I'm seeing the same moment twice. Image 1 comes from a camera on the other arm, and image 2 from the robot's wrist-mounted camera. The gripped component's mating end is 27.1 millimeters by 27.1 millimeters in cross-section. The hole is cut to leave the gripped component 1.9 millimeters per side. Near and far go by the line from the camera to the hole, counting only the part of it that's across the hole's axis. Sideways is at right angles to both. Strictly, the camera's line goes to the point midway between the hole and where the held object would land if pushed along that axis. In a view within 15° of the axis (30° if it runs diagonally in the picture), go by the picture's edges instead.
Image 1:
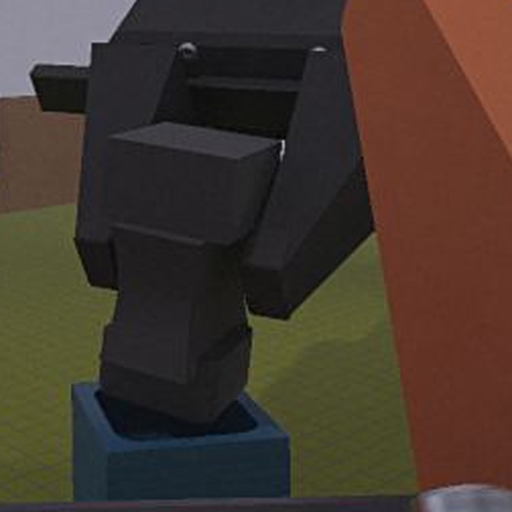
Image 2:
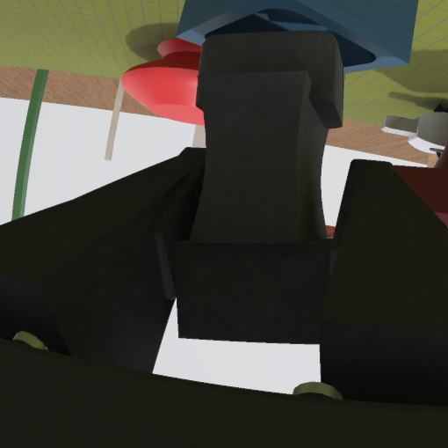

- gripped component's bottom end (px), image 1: (173, 387)
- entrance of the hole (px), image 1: (172, 408)
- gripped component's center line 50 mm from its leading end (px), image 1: (195, 167)
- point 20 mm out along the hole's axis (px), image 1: (171, 317)
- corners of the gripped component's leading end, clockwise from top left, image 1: (96, 390), (145, 354), (247, 384), (207, 426)
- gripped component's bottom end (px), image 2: (278, 54)
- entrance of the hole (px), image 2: (288, 46)
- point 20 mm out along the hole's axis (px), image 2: (272, 134)
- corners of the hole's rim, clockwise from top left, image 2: (195, 38), (279, 3), (386, 60), (295, 76)
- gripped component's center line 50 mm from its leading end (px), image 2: (270, 294)
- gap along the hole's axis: 3.3 mm
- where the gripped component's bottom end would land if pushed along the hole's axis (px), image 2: (281, 40)
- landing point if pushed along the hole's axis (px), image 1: (173, 402)

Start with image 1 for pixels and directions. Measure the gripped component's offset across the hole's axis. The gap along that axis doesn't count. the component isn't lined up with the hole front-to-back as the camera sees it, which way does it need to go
forward, toward the camera

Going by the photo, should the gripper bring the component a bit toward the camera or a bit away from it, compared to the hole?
A bit toward the camera, 3.4 mm.

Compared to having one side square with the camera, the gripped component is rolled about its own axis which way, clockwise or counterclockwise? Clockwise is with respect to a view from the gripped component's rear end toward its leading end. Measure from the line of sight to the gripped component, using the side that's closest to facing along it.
clockwise

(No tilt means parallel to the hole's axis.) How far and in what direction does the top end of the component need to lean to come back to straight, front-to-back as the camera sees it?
3° away from the camera

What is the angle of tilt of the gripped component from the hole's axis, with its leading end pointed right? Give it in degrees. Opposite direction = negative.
-6

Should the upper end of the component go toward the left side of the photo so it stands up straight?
Yes

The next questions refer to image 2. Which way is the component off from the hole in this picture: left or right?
left

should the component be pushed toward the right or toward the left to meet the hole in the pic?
toward the right

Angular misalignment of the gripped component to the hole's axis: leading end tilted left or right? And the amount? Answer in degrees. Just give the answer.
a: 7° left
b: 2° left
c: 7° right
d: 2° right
a

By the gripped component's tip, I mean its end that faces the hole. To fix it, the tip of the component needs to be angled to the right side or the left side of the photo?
It needs to be angled to the right side.
